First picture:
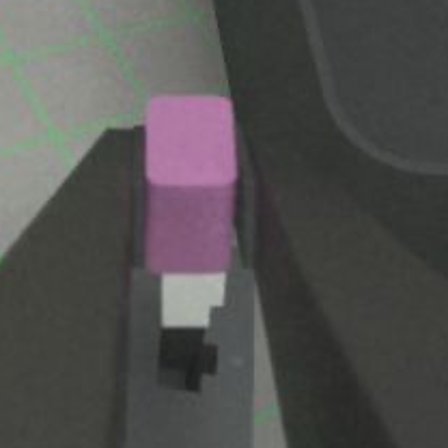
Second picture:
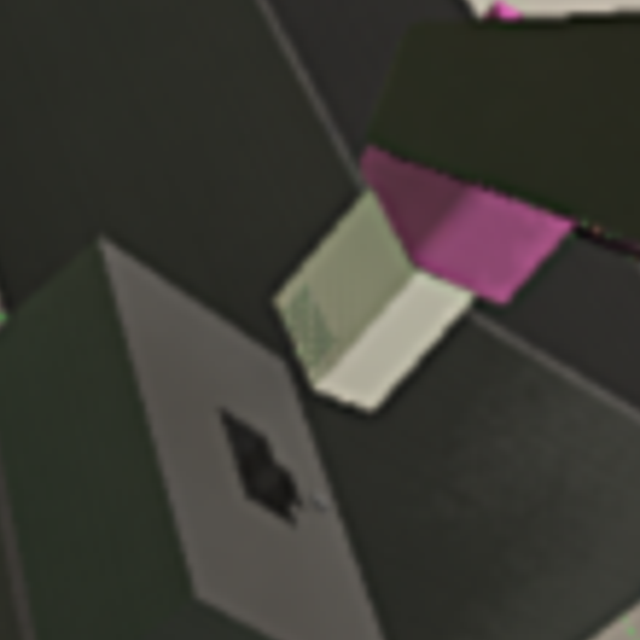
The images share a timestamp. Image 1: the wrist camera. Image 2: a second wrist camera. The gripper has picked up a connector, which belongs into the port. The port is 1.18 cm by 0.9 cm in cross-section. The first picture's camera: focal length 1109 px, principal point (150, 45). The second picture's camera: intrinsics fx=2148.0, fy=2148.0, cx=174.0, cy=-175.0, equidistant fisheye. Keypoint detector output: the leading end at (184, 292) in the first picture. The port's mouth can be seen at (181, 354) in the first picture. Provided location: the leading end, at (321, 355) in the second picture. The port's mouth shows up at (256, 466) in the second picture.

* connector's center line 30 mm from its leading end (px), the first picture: (189, 158)
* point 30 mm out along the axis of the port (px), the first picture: (223, 239)
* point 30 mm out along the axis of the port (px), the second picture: (514, 251)
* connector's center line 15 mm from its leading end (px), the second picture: (428, 233)
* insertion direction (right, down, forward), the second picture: [-0.71, 0.68, 0.20]
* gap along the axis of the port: 10.6 mm
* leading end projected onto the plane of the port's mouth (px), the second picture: (234, 427)
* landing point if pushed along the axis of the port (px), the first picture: (171, 330)

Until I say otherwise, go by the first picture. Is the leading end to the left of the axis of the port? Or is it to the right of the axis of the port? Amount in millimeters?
left, 2.6 mm

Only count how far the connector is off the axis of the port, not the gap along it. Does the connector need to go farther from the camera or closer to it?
Closer to the camera, by 3.3 mm.

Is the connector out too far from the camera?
Yes

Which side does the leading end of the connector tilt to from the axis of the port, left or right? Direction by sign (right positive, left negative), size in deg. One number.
10

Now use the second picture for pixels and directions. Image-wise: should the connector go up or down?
Down

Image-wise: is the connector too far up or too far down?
Too far up

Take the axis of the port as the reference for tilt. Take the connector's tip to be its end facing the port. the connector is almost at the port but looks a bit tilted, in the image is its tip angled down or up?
its tip is angled down.

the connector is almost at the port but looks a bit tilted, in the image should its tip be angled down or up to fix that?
its tip should be angled up.
